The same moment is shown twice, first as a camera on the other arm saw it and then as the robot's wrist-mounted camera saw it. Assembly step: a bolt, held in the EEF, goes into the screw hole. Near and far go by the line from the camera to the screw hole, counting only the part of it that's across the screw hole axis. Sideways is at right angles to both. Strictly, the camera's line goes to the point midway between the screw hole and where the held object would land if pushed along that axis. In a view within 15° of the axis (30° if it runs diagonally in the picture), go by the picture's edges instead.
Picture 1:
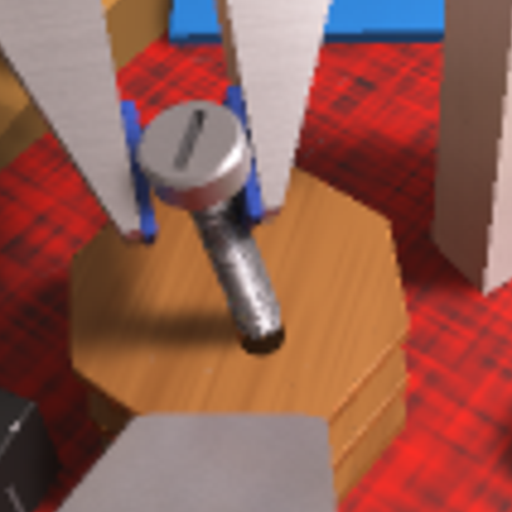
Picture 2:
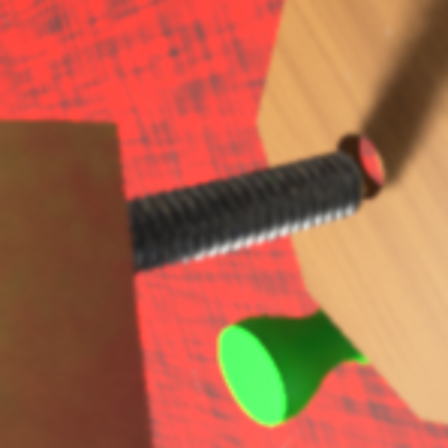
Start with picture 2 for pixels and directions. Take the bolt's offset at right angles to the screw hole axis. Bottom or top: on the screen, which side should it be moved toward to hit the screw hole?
top

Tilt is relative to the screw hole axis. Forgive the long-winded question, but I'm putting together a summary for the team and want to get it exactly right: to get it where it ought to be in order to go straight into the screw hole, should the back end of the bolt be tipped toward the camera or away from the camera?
Away

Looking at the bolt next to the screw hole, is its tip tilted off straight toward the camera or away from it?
Its tip is tilted off away from the camera.

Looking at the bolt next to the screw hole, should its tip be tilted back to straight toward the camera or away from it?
Its tip should be tilted back toward the camera.

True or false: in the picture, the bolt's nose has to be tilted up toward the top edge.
True

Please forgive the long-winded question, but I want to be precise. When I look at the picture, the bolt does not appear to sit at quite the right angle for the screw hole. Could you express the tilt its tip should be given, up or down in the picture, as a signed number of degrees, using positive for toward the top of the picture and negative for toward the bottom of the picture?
+7°
